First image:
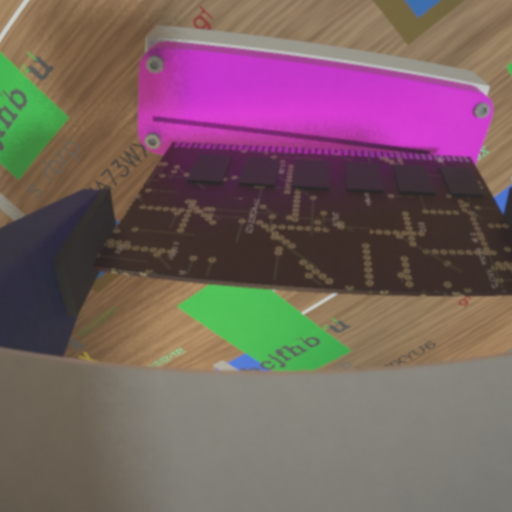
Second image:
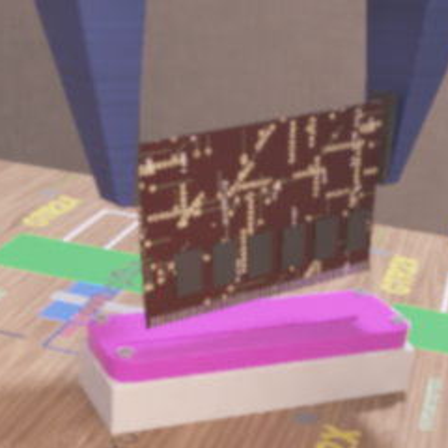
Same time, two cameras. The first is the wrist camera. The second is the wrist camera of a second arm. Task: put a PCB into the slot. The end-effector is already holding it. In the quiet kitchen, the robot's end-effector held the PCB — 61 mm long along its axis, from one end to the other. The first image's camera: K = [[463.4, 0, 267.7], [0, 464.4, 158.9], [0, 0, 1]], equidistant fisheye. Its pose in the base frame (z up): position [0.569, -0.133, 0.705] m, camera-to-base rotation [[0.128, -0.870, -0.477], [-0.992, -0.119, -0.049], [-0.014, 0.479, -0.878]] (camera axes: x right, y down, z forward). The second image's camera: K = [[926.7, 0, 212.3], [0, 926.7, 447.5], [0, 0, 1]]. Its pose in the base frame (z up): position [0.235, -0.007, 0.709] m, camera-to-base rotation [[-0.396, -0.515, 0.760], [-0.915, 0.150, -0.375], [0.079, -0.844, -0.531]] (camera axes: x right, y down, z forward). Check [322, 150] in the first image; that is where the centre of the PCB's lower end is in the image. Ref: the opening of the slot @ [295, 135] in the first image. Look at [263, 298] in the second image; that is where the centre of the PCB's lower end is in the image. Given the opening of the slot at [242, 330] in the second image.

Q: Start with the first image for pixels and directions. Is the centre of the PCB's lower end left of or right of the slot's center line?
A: Right
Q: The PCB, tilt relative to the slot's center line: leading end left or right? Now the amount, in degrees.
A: Right, 5 degrees
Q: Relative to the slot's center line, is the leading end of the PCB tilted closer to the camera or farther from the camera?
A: Farther
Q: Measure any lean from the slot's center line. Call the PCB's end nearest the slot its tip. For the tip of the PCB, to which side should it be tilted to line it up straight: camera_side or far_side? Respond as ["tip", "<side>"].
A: ["tip", "camera_side"]
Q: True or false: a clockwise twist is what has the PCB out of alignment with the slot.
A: False
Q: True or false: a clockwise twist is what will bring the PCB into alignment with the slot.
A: True
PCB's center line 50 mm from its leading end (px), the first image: [320, 253]
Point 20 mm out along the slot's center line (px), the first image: [297, 165]
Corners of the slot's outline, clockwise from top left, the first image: [158, 116], [425, 149], [423, 154], [158, 121]
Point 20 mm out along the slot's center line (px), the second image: [247, 278]
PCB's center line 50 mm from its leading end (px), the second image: [265, 156]
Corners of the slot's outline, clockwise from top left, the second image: [121, 343], [349, 317], [352, 319], [123, 345]
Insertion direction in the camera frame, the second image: [-0.08, 0.84, 0.53]
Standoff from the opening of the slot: 11 mm
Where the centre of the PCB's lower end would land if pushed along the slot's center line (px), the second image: [260, 326]
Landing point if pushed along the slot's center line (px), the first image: [319, 134]
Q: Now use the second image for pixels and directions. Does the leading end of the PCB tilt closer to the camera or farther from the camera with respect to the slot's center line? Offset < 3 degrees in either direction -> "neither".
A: neither
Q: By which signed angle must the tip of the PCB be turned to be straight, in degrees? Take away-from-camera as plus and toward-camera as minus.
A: -2°
